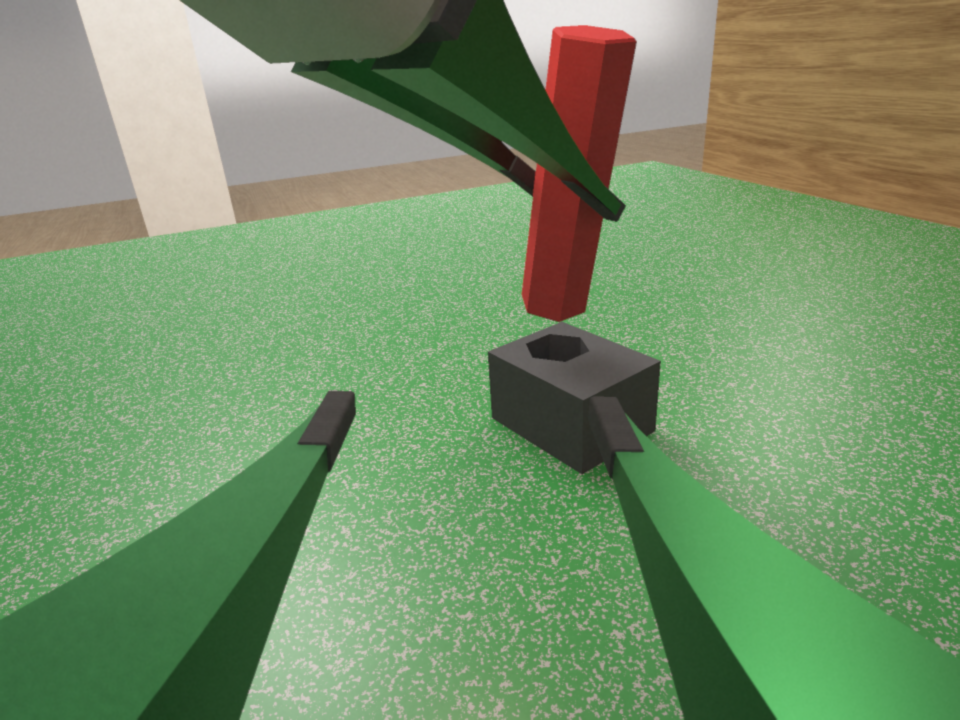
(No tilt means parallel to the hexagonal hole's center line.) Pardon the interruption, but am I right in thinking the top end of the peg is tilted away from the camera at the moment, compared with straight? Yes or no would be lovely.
No
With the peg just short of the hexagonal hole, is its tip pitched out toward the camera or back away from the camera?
Back away from the camera
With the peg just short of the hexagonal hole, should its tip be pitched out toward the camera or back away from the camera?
Out toward the camera
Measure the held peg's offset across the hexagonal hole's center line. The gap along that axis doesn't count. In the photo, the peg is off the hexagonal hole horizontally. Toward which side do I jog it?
The right side
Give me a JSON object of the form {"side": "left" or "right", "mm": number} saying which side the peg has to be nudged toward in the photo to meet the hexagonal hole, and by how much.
{"side": "right", "mm": 1.7}
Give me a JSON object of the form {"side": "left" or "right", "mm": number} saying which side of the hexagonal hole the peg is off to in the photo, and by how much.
{"side": "left", "mm": 1.7}
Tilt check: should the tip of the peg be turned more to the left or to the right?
right
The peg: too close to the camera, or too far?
Too close
